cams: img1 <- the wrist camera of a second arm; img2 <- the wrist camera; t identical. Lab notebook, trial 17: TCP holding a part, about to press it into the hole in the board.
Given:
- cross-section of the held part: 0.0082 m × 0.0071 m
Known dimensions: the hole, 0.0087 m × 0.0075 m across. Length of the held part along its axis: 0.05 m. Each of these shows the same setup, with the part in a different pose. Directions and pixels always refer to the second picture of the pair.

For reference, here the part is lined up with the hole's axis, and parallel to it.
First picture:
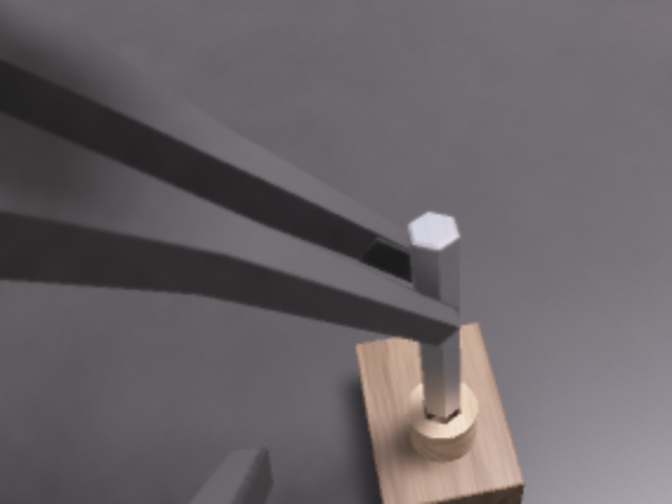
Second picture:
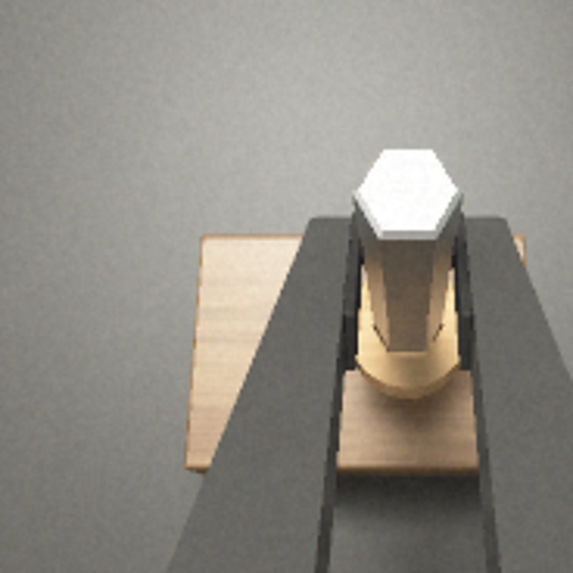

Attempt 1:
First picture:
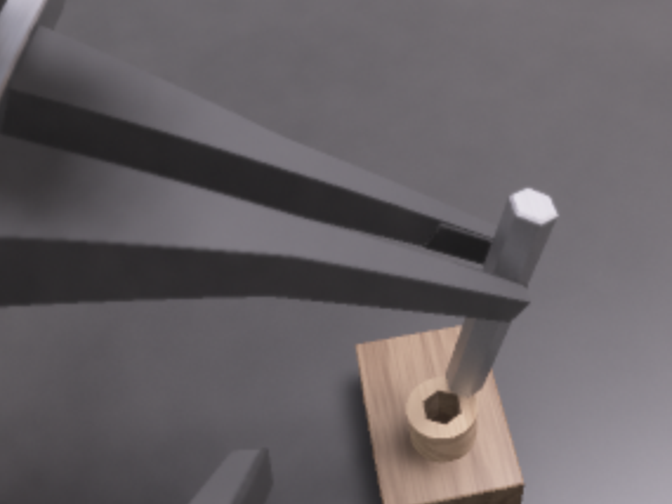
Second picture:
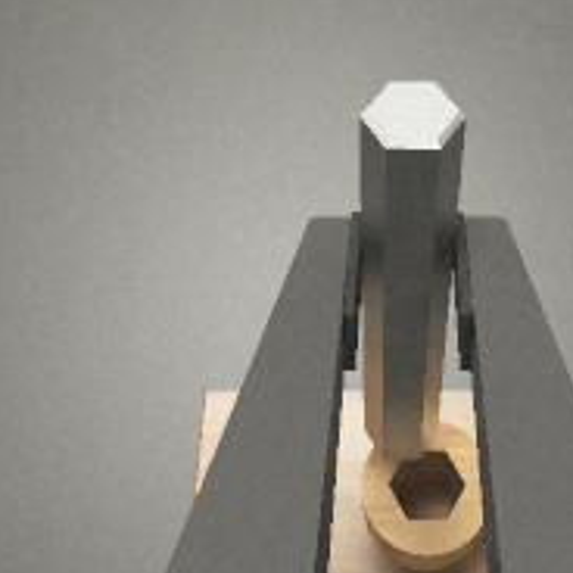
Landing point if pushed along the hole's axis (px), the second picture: (400, 438)
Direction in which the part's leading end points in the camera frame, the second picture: [-0.02, 0.70, 0.72]
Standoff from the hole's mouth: 0.3 cm

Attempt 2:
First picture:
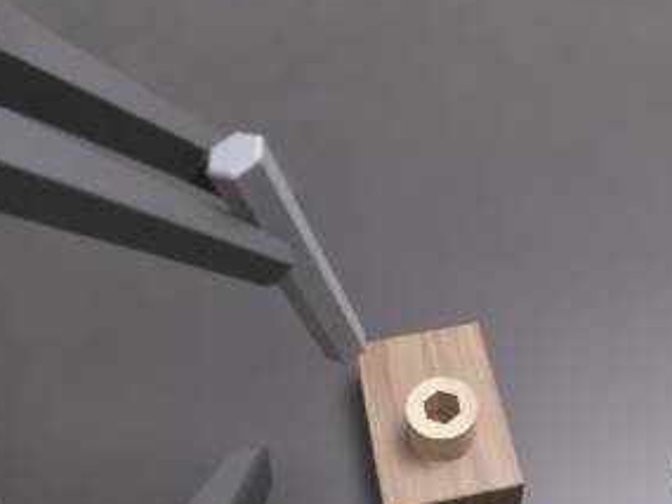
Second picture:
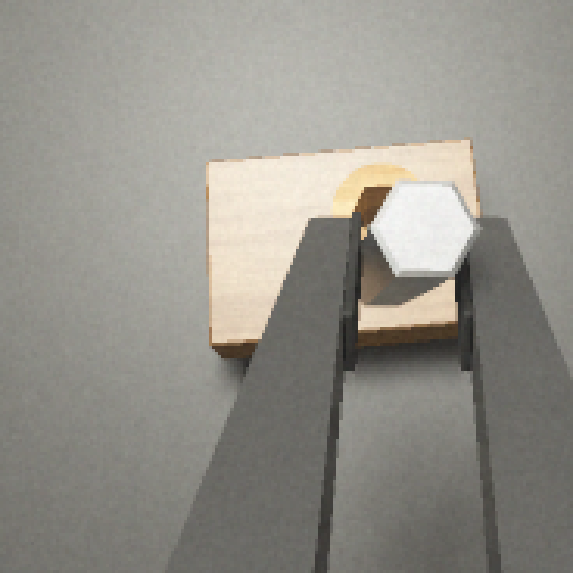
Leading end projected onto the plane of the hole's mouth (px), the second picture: (385, 318)
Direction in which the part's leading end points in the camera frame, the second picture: [-0.09, 0.21, 0.97]
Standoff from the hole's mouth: 2.6 cm
